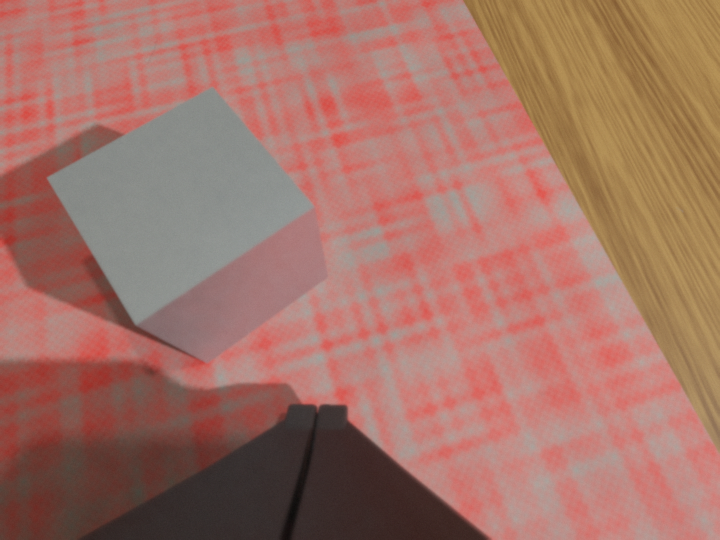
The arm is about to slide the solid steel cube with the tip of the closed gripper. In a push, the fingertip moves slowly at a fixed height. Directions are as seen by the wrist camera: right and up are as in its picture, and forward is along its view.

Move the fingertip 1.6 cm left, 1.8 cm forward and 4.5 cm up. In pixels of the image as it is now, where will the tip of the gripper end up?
(267, 245)

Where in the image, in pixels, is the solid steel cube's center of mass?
(209, 235)

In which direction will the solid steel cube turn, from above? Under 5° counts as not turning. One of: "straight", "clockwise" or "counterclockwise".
counterclockwise

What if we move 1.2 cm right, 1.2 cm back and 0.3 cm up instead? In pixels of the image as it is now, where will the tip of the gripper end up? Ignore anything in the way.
(369, 431)

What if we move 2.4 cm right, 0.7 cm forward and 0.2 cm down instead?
(415, 423)
